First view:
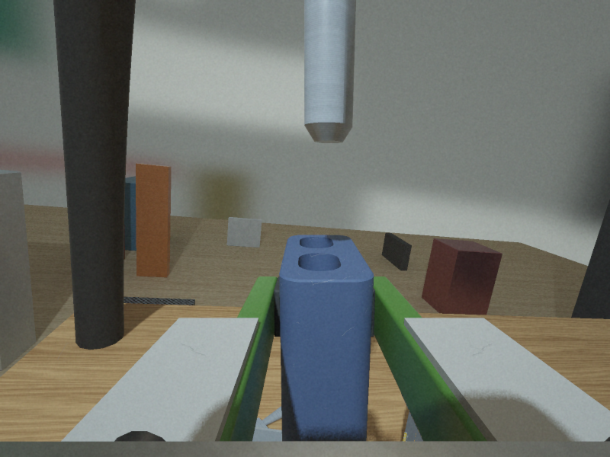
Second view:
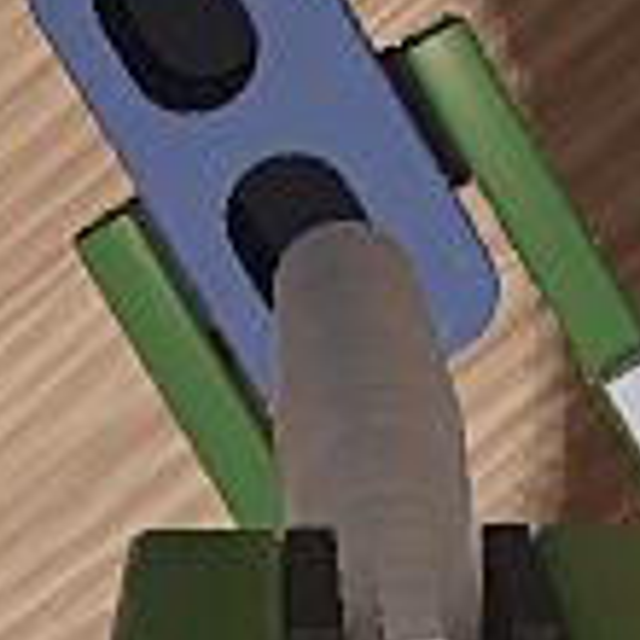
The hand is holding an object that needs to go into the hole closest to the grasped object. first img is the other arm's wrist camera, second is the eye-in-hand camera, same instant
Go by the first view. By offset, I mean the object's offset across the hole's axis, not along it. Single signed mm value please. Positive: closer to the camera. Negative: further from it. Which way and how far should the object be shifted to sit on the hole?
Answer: -1.1
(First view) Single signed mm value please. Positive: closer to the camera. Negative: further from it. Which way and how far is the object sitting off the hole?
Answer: 1.1
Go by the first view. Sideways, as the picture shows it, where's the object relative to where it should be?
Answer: Too far right
